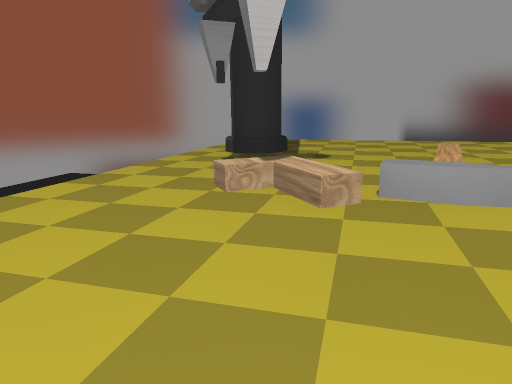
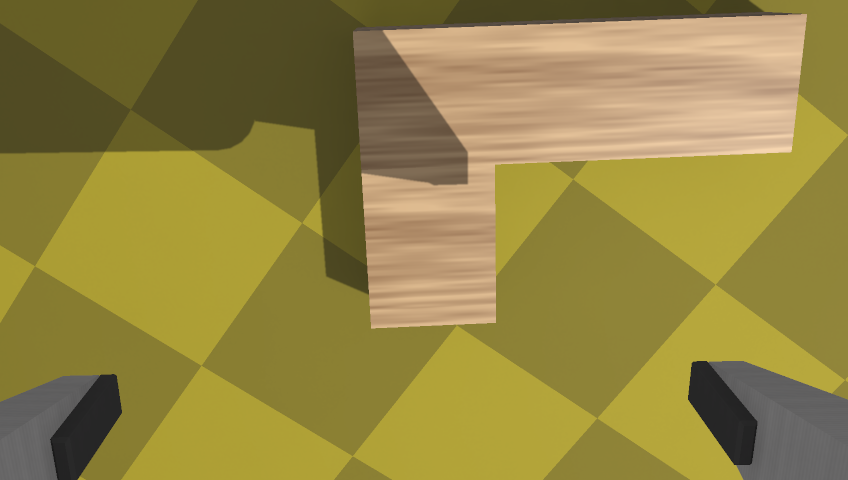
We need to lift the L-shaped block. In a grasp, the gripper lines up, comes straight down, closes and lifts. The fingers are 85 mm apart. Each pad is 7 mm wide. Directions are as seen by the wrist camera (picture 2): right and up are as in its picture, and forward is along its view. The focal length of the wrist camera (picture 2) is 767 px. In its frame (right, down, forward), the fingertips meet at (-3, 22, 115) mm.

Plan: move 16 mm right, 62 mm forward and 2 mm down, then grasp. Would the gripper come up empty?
Yes

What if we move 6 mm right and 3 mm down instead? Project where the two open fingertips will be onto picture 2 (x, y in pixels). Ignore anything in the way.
(160, 409) and (728, 396)

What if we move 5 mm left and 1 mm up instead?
(85, 385) and (654, 372)

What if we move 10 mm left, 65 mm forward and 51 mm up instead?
(189, 118) and (552, 113)

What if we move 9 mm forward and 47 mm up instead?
(142, 87) and (669, 80)

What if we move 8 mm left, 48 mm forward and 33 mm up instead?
(173, 191) and (574, 185)

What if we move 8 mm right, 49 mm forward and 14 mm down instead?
(250, 414) and (647, 405)
